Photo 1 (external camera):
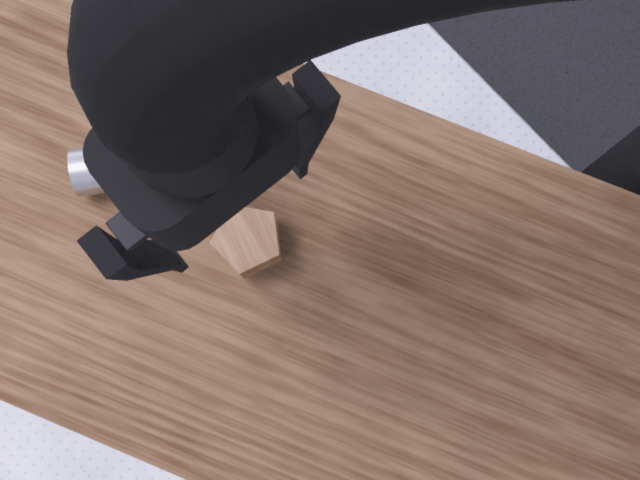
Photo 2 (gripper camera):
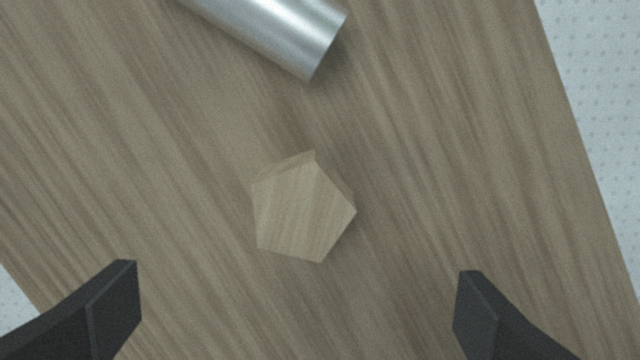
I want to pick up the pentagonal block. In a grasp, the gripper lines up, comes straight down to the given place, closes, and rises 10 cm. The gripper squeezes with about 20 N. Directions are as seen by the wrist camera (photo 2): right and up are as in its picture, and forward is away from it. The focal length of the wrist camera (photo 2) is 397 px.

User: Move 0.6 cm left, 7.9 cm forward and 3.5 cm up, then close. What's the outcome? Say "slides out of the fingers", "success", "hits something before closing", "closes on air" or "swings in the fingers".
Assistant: success

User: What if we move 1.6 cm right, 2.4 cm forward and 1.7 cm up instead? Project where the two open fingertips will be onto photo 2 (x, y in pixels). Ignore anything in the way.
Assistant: (219, 221) and (478, 229)

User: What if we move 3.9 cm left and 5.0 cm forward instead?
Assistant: (100, 255) and (316, 262)
